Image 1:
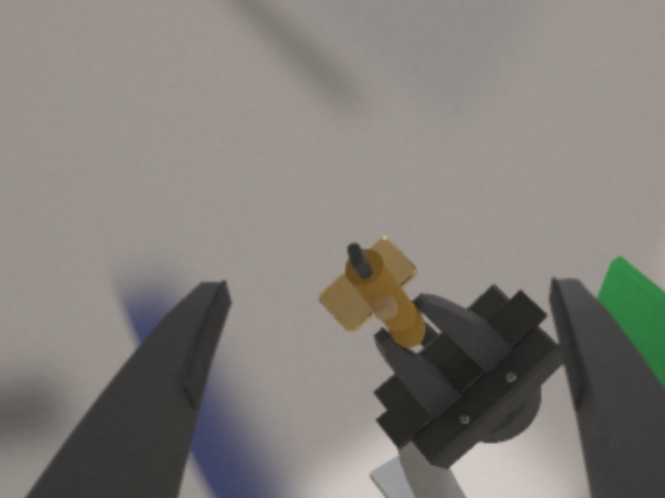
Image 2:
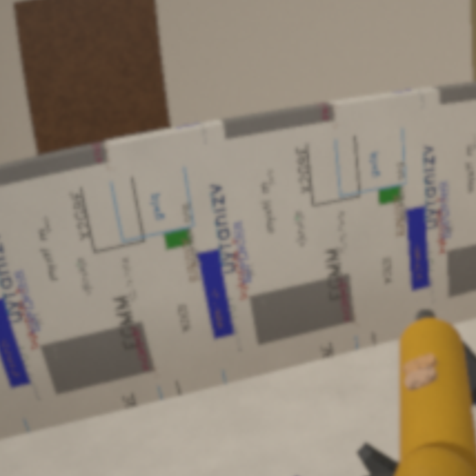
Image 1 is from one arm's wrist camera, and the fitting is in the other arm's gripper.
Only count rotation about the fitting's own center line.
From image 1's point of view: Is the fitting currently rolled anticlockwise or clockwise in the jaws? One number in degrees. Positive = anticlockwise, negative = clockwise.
-20
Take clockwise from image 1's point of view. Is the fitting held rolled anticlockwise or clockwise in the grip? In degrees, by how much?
20° clockwise
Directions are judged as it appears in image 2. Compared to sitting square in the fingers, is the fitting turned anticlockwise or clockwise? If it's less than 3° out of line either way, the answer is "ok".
Anticlockwise
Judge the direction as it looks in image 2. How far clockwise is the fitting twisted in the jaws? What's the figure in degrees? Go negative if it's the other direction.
-20
